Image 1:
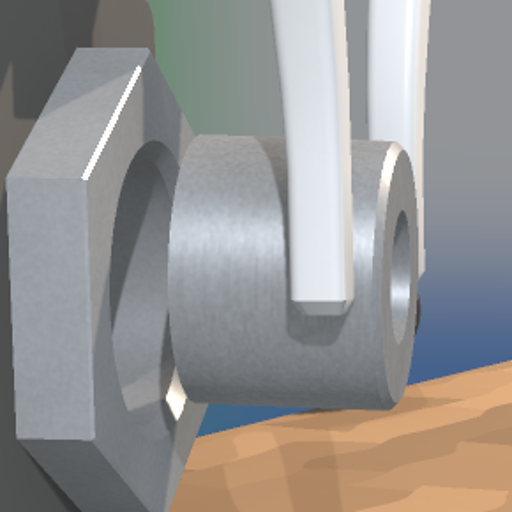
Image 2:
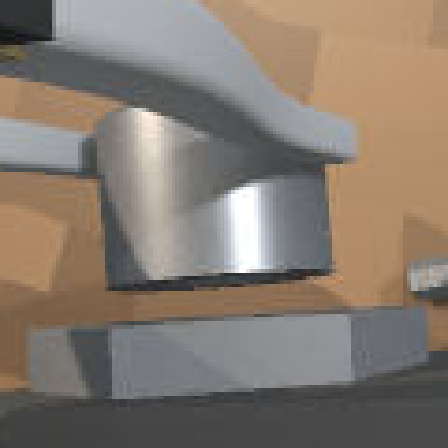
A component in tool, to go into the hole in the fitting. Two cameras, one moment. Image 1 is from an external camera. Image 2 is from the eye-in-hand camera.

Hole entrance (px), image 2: (237, 316)
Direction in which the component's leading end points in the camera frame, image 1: [-1.00, -0.04, 0.05]
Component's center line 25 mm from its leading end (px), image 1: (384, 276)
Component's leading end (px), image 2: (224, 281)
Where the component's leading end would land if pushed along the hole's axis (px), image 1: (157, 269)
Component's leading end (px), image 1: (200, 269)
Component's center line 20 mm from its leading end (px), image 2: (214, 162)
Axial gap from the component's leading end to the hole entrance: 6 mm
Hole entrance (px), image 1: (157, 291)
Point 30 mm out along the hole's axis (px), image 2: (228, 139)
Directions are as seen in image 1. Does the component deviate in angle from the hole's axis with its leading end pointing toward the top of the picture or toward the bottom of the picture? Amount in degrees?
Up, 1°
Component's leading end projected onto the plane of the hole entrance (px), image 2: (226, 317)
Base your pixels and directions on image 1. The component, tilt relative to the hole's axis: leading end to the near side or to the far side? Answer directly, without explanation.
Near side
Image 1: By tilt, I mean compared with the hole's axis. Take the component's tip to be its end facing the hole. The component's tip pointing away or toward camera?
toward
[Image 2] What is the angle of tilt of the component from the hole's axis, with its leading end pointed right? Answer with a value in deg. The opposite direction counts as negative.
2
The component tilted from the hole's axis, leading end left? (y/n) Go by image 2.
No
